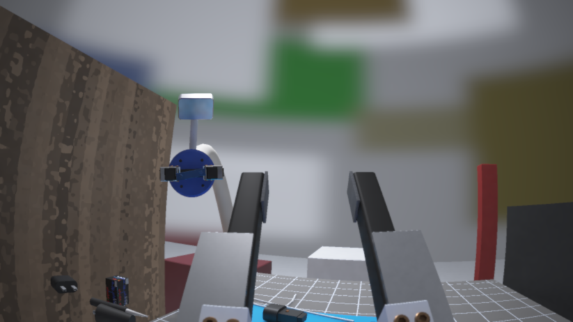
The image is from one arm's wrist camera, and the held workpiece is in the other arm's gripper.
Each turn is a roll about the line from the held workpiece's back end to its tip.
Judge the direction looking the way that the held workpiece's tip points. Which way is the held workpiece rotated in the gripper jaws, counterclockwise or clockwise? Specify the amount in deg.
clockwise, 9°
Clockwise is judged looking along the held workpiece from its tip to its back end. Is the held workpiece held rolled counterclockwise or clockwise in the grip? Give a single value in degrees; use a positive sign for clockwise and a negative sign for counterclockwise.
-9
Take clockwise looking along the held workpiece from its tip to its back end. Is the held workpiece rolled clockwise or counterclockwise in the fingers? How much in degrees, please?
counterclockwise, 9°
